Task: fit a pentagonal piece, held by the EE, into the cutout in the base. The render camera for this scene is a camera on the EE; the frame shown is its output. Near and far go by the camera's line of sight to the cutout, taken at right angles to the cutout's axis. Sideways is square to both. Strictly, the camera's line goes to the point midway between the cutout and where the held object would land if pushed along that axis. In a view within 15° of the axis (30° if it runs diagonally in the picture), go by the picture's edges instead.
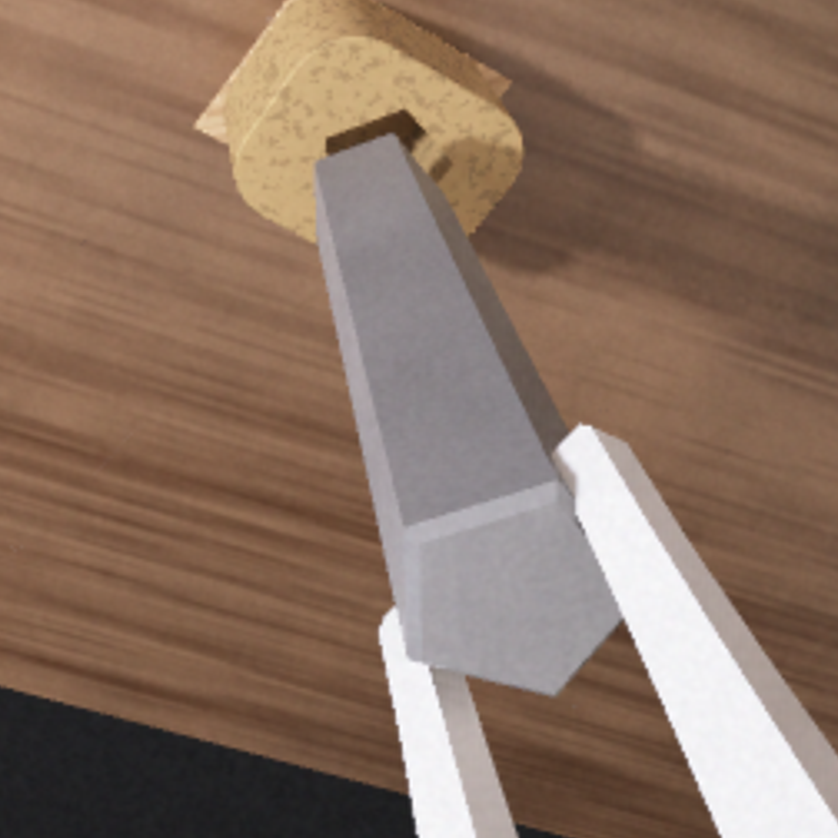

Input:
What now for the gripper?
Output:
Tilt the pentagonal piece's back end 10° farther from the camera, pivoting on its leading end. Move the pentagonal piece 3.6 mm right and 4.0 mm farther from the camera. Then push it straight in.
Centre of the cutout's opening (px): [383, 169]
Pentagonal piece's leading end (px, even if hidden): [371, 195]
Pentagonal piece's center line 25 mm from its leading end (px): [392, 253]
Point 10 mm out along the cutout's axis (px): [395, 197]
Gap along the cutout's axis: 13.3 mm
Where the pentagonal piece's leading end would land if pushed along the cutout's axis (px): [357, 158]
